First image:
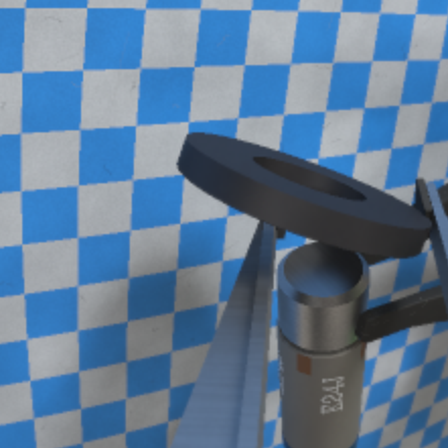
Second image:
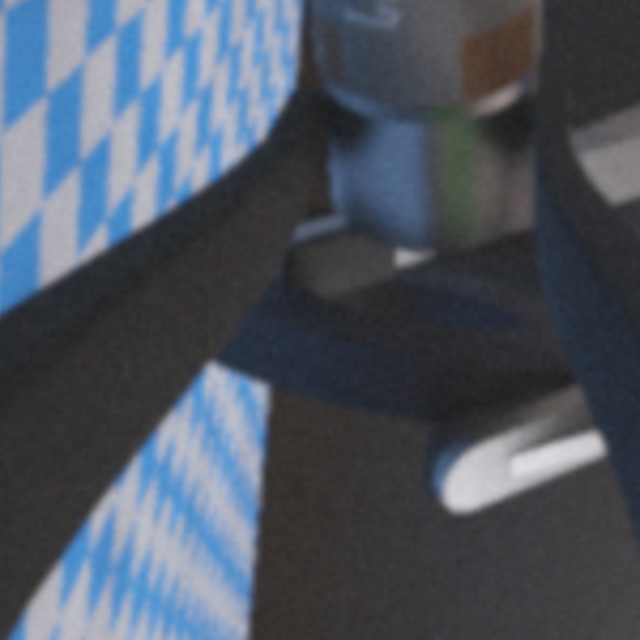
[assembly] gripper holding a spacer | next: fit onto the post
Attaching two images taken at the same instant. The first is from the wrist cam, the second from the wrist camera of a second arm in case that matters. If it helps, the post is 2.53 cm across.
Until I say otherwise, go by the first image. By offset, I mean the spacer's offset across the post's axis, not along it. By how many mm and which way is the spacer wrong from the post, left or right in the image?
6.1 mm left
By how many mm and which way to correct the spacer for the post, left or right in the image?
6.1 mm right
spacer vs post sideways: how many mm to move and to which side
6.1 mm, right
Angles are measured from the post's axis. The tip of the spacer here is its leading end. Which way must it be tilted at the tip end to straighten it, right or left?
right
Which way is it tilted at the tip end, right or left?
left
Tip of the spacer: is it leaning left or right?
Left.
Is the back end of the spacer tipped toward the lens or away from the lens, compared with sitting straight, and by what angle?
Away from the lens, 28.6°
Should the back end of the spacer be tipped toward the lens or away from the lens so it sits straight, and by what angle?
Toward the lens, 28.6°
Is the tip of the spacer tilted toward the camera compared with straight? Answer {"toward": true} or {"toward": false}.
{"toward": true}
